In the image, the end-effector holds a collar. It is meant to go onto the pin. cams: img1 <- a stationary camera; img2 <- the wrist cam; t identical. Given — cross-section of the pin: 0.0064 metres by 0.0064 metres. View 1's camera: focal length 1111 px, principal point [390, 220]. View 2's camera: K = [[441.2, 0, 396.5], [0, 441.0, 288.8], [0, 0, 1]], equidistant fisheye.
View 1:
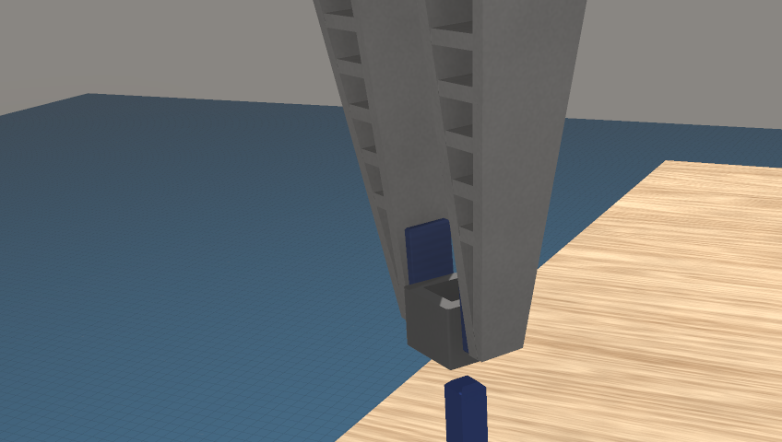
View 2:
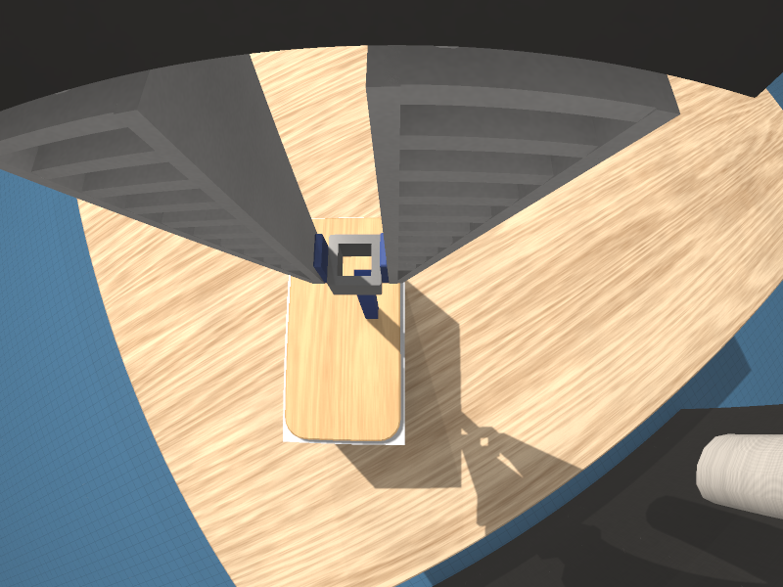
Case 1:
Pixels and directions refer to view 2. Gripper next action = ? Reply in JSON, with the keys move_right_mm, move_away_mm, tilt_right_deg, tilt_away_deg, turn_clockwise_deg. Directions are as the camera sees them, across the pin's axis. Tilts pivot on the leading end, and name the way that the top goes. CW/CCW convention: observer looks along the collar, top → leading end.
{"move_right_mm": 0.9, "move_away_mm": -0.2, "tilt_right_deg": 0, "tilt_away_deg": 0, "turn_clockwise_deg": 0}
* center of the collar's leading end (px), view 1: [461, 347]
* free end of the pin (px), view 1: [465, 380]
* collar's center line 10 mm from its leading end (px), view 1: [459, 302]
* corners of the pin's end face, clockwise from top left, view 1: [451, 380], [467, 375], [478, 381], [462, 386]
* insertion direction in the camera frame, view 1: [0.05, 0.96, 0.29]
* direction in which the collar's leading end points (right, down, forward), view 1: [0.06, 0.96, 0.29]
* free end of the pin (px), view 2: [362, 277]
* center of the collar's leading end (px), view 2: [357, 271]
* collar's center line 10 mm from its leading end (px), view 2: [355, 262]
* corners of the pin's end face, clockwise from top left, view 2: [356, 271], [368, 271], [367, 282], [356, 282]
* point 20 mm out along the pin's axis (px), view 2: [357, 259]
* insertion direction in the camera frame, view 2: [0.00, 0.25, 0.97]
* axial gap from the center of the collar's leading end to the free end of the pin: 0.0073 m
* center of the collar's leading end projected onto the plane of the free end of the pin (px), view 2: [359, 277]
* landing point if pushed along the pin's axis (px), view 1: [462, 379]
